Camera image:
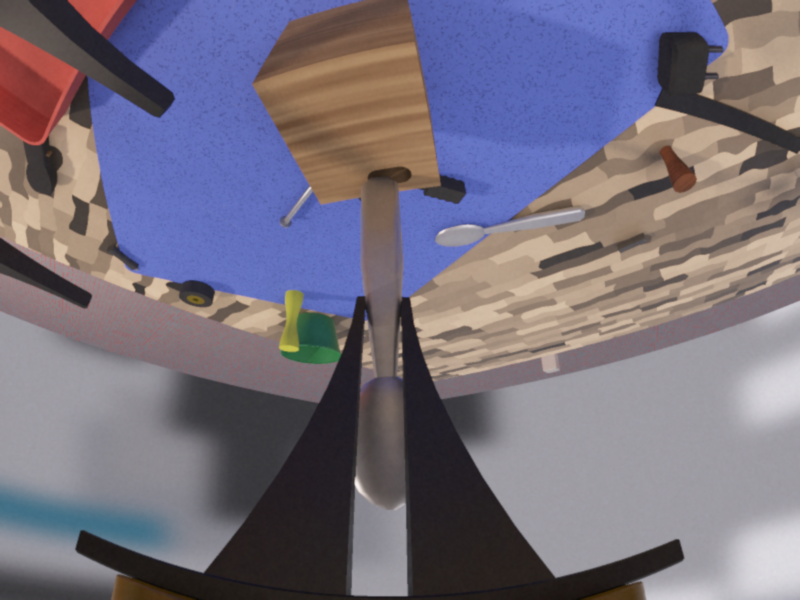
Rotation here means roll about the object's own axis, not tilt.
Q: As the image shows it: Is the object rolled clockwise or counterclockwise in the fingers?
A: Counterclockwise

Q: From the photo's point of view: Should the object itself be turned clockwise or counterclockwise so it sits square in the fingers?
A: Clockwise

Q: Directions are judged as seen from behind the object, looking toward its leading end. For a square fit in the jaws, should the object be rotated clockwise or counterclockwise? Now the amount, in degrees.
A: Clockwise, 6°
